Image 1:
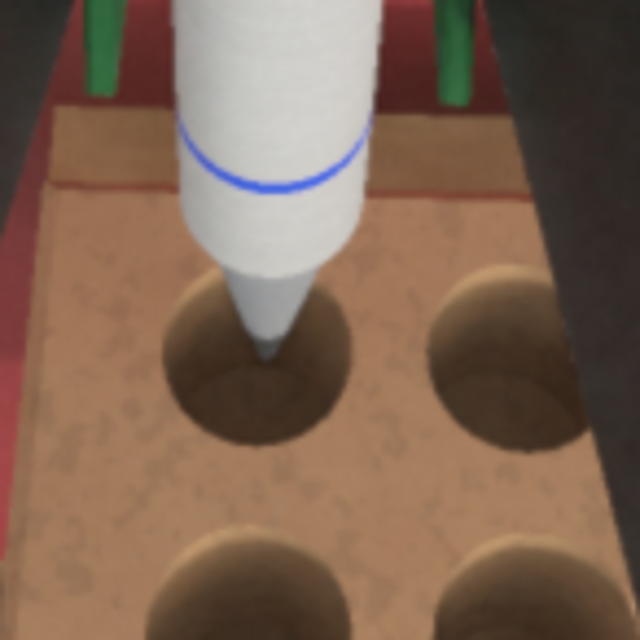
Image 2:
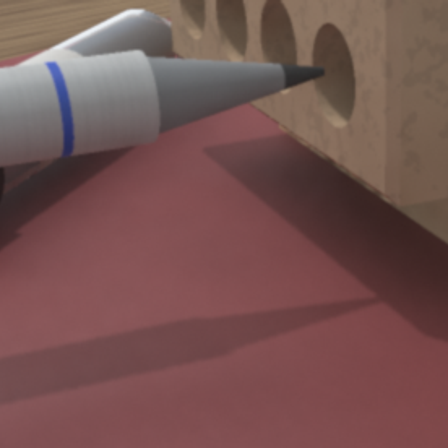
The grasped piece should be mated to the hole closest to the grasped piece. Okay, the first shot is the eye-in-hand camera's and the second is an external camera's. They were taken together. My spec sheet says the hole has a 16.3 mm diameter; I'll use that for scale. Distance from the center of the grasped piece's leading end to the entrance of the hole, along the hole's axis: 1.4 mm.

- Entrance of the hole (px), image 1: [257, 349]
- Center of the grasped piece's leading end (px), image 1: [266, 351]
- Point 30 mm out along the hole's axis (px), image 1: [260, 182]
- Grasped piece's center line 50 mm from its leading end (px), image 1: [276, 46]
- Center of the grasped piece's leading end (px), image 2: [322, 71]
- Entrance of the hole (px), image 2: [333, 75]
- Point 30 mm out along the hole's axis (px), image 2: [152, 103]
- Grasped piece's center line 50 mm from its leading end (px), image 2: [10, 116]
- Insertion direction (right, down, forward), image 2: [0.92, -0.22, 0.32]
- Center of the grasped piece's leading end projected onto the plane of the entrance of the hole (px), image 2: [331, 70]
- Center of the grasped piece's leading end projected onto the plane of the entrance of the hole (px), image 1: [266, 358]
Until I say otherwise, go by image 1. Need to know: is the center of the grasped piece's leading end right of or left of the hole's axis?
Right
